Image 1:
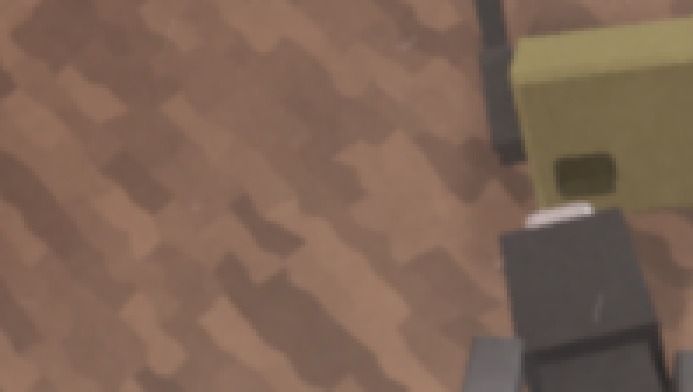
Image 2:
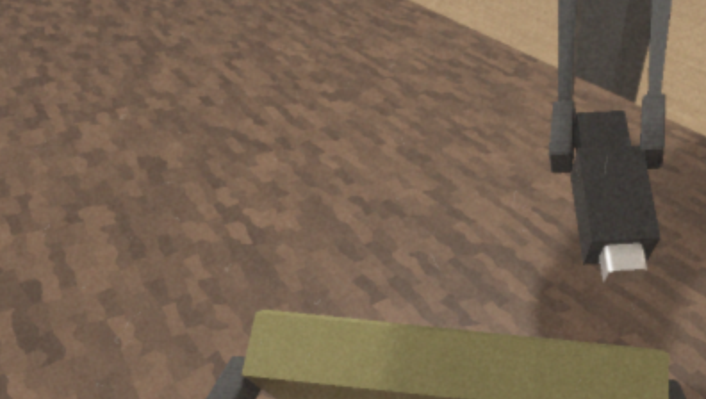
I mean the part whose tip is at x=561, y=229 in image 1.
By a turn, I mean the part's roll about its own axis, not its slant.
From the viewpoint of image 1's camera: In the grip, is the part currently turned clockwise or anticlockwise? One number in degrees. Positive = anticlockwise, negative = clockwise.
13.8

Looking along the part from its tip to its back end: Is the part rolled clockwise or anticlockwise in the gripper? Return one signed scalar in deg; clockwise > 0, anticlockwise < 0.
13.8

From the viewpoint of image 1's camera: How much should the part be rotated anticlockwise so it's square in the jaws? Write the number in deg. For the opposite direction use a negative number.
-13.8
